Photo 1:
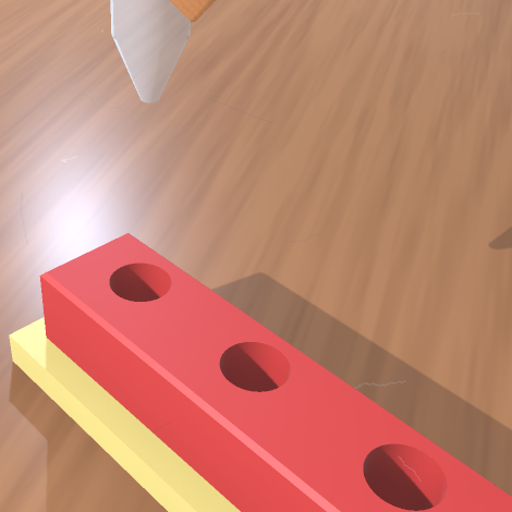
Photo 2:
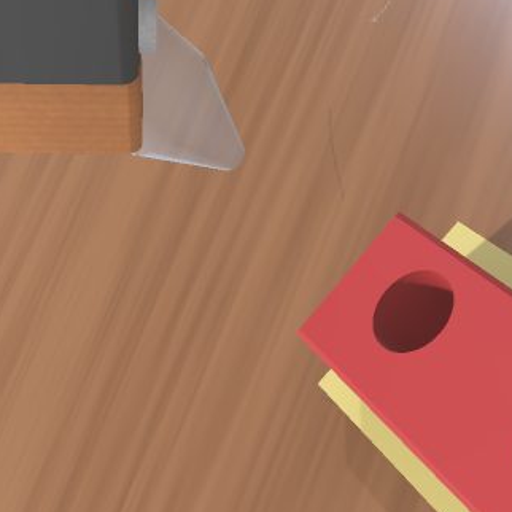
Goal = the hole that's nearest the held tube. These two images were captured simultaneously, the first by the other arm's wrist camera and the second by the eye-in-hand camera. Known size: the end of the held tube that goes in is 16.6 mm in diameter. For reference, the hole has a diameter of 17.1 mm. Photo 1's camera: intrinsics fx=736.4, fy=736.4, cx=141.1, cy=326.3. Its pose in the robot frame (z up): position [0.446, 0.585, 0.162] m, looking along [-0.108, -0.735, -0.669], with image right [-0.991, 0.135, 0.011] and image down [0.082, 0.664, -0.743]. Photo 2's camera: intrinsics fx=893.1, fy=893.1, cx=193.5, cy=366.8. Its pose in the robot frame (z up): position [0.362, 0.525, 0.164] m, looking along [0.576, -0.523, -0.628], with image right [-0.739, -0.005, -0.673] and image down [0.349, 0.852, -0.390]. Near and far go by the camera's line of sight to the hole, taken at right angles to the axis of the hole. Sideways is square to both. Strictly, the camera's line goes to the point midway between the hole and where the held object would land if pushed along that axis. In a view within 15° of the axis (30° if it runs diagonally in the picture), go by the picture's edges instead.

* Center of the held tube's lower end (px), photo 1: [149, 98]
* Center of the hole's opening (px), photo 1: [140, 281]
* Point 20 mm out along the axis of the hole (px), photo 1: [141, 220]
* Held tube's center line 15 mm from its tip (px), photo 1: [150, 31]
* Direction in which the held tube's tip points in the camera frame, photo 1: [0.00, 0.73, 0.69]
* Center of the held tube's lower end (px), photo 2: [233, 158]
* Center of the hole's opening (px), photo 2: [411, 311]
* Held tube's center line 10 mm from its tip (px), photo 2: [187, 121]
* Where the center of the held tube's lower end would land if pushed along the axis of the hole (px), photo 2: [419, 312]
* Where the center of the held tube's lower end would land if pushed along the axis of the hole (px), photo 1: [146, 283]

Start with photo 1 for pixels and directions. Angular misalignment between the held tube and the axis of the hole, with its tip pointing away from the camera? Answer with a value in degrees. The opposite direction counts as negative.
1

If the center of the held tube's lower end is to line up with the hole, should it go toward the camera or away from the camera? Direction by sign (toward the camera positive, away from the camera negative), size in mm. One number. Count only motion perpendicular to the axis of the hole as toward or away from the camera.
-0.8

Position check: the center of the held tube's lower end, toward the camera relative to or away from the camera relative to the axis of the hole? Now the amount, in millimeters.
Toward, 0.8 mm
